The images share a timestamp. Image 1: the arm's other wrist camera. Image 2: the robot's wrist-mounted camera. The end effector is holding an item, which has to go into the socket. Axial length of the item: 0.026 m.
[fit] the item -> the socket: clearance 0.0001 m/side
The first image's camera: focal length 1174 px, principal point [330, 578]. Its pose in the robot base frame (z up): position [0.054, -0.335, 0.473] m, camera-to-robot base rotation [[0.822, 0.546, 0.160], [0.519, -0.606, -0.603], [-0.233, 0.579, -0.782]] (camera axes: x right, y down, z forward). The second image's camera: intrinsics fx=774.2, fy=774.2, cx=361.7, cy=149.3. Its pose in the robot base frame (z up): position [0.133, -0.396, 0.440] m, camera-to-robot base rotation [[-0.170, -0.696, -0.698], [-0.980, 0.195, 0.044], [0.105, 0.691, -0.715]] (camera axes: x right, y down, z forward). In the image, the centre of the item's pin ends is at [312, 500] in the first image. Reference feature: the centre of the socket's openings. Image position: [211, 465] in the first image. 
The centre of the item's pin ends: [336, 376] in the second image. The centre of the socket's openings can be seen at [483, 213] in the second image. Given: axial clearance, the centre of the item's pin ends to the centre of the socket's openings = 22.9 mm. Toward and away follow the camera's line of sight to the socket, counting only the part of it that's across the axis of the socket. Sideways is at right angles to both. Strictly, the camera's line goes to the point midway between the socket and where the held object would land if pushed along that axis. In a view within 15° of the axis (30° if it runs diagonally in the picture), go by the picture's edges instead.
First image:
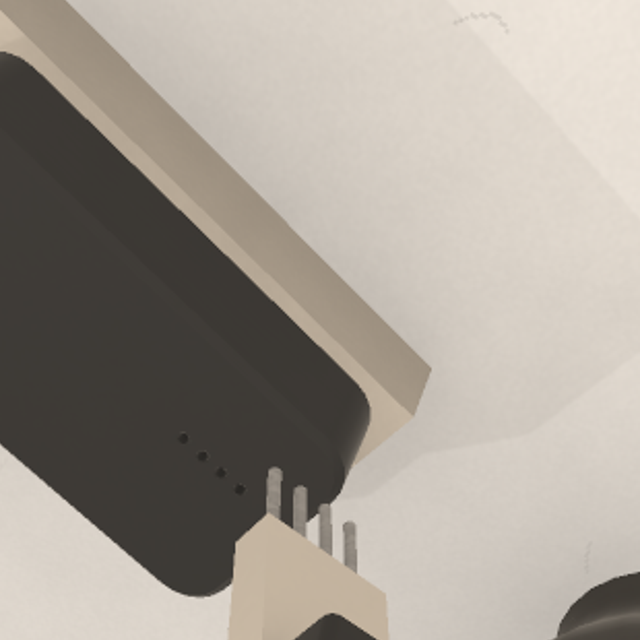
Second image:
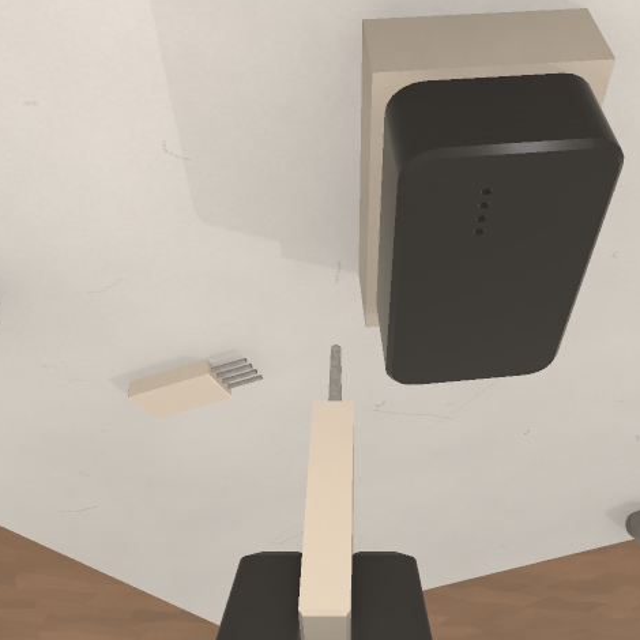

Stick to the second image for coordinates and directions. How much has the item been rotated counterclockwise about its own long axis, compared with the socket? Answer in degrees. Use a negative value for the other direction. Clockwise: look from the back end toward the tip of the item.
0

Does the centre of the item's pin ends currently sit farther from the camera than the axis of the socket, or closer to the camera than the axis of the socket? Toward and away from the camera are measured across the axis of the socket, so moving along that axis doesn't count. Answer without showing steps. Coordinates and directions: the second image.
Closer

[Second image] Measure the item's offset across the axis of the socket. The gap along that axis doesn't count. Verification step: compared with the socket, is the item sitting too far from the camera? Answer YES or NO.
NO

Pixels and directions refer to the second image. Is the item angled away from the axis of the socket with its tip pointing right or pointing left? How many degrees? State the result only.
Right, 4°

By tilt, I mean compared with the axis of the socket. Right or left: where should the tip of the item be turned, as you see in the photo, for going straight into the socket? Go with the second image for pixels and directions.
left

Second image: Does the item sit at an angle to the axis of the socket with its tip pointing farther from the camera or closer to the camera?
Farther

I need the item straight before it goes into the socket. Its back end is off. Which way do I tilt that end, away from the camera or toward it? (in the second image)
Away from the camera.
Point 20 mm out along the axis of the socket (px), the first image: [139, 580]
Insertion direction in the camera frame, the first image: [0.23, -0.58, 0.78]
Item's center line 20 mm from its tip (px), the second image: [329, 572]
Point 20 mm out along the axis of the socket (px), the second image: [523, 352]
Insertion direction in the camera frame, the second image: [-0.11, -0.69, 0.71]
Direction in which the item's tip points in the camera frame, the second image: [0.00, -0.51, 0.86]
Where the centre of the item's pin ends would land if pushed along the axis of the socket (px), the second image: [321, 206]
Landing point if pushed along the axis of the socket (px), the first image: [373, 368]

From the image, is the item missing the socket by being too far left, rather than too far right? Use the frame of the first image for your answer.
No

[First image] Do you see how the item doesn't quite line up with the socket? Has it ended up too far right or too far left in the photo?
It's ended up too far right.
